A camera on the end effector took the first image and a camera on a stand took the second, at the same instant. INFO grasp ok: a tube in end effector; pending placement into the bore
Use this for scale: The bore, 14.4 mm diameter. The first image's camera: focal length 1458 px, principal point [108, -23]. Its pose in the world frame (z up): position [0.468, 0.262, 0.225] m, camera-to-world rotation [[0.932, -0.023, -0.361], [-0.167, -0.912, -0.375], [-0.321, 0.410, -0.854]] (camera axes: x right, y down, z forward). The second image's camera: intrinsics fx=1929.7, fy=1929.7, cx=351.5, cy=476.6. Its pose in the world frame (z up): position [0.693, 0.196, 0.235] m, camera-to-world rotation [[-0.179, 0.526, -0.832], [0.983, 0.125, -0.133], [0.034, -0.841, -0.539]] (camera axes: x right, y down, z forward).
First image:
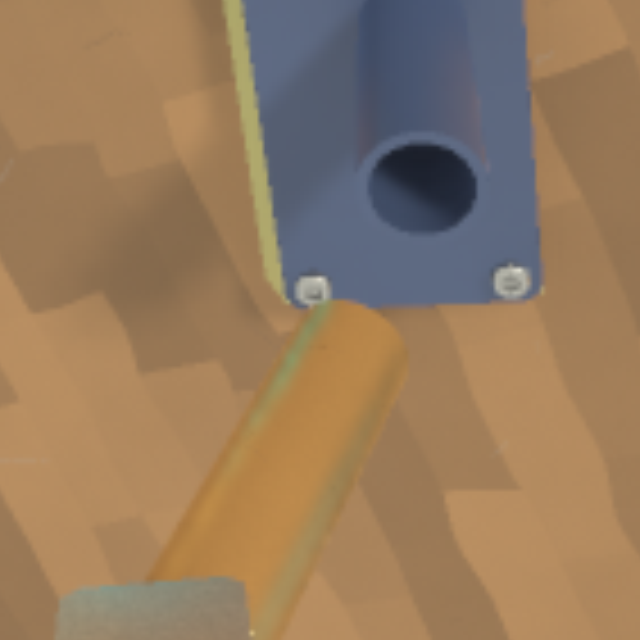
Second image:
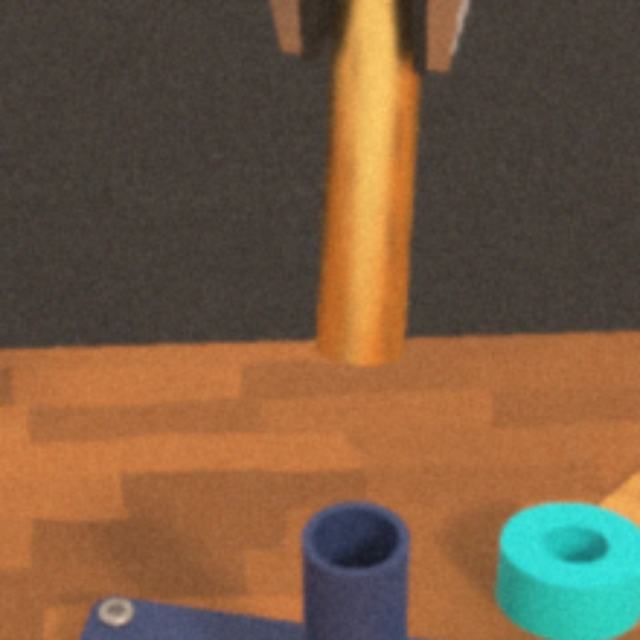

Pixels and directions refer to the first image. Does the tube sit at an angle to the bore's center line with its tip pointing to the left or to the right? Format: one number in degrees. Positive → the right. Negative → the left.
18
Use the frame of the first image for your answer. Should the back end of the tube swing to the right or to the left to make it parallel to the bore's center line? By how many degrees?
Right, 18 deg
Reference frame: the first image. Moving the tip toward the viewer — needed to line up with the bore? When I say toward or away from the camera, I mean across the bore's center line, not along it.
Yes
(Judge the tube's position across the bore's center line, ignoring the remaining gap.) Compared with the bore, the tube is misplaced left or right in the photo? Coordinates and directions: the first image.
Left
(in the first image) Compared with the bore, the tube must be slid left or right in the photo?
Right
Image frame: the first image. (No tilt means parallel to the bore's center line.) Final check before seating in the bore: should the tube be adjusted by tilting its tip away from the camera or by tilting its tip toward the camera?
It should be adjusted by tilting its tip 2° away from the camera.
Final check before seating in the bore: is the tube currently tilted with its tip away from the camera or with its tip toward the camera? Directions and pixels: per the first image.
It is tilted with its tip 2° toward the camera.
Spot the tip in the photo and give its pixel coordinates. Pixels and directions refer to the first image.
[352, 348]
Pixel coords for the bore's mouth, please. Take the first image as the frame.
[422, 189]
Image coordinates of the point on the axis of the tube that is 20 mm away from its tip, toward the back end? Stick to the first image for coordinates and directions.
[289, 465]
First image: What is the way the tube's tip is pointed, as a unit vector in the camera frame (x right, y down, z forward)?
[0.46, -0.42, 0.78]
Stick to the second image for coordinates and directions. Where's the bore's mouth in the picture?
[355, 538]
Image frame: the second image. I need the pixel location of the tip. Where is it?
[359, 349]
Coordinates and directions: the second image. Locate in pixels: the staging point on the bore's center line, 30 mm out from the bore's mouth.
[356, 396]
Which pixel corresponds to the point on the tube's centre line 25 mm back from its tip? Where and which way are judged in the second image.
[368, 193]
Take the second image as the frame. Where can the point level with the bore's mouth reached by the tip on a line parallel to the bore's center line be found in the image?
[358, 499]
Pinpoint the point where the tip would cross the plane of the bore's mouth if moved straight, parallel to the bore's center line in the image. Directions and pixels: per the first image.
[354, 201]
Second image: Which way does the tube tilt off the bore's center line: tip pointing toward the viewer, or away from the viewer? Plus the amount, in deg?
Toward, 18 deg
